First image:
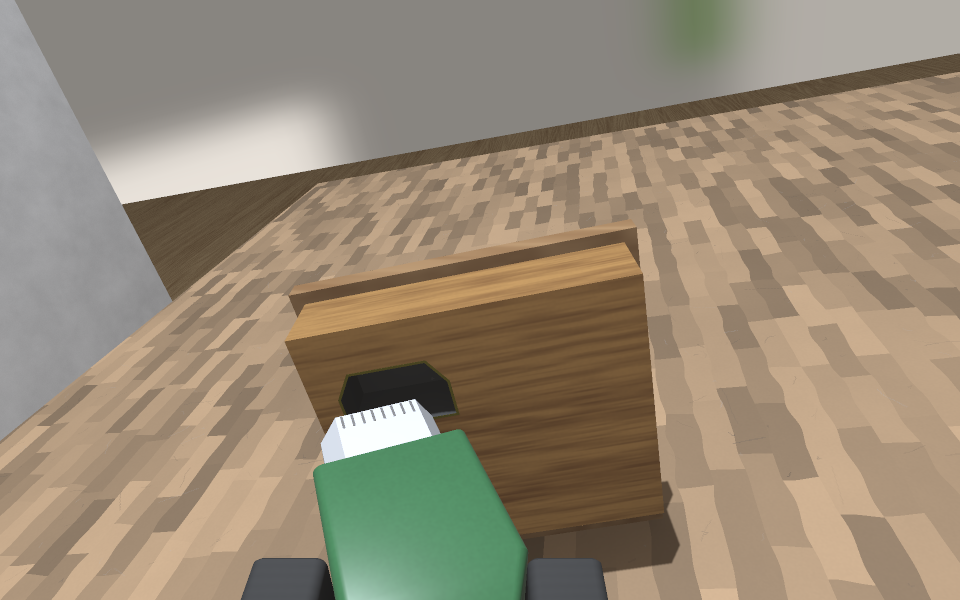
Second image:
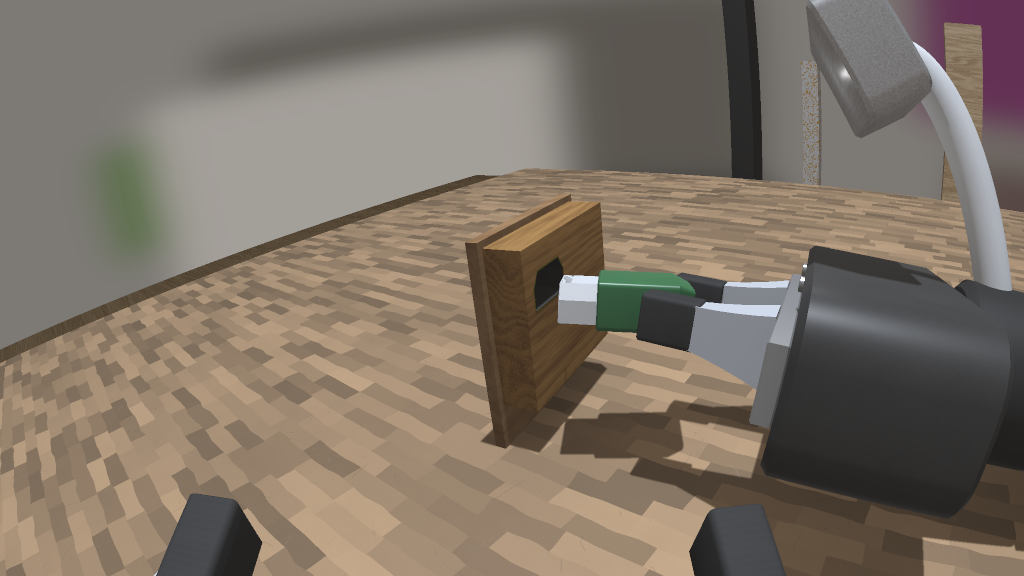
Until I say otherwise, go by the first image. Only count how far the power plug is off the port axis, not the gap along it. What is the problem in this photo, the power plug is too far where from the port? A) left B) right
A
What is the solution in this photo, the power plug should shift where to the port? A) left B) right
B
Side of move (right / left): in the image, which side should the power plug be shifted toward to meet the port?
Right
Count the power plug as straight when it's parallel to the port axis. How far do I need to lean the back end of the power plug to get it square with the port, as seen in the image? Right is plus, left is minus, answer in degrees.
-21°
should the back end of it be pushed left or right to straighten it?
left
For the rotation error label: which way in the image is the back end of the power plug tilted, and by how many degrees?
Right, 21°
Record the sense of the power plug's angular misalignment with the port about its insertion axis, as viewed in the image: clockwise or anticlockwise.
clockwise
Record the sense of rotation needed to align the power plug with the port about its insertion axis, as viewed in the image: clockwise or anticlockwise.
anticlockwise
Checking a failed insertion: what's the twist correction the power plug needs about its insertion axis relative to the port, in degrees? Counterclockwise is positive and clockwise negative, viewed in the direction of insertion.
12°
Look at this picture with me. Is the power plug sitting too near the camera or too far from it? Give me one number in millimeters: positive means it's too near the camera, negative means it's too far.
-5 mm
